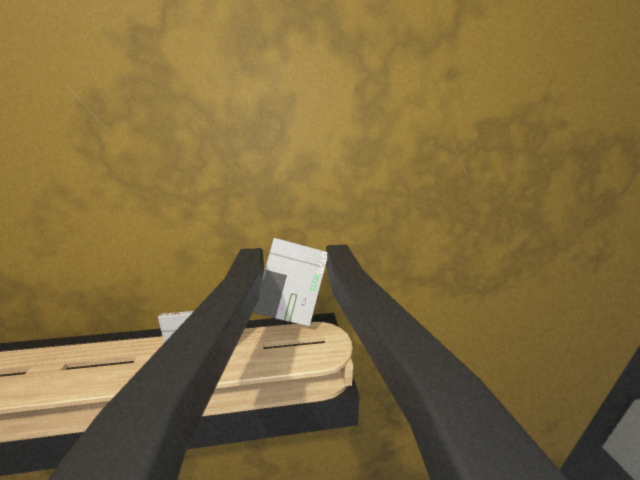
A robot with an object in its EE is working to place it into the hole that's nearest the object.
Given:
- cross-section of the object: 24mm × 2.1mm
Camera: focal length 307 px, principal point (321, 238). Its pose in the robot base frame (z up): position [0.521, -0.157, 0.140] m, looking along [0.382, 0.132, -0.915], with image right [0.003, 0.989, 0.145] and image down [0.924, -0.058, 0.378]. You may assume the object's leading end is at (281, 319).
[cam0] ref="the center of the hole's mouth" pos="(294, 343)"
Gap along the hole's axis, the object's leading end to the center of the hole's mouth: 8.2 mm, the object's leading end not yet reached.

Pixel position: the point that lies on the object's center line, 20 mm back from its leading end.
(294, 272)

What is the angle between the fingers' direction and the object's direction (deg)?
115°

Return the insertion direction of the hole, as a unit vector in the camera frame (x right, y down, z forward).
[0.00, 0.92, 0.38]

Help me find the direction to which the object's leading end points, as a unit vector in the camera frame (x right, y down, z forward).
[-0.25, 0.96, -0.09]

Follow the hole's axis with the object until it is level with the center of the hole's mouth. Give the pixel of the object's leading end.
(282, 335)

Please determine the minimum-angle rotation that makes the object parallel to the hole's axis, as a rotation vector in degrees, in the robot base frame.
[0, 25, 19]

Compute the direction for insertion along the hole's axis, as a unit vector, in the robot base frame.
[1.00, 0.00, 0.00]

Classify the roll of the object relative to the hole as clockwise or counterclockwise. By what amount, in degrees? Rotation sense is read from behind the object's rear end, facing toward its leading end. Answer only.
clockwise, 3°

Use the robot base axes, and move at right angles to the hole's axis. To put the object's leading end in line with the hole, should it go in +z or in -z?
+z

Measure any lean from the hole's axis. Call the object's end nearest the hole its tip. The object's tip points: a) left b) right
a

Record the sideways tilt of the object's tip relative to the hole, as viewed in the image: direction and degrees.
Left, 18°

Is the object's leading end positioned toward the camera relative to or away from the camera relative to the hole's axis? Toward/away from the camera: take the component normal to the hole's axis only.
away

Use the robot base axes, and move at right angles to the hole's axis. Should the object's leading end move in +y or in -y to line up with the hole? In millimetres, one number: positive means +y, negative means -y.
4.8

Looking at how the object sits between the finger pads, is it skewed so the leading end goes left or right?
left

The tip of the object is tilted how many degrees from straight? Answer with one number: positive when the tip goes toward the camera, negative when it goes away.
+26°

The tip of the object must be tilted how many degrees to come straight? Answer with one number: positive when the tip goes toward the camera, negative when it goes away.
-26°

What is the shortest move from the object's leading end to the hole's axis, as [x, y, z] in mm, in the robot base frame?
[0.0, 4.8, 5.7]

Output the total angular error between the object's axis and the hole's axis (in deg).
31°
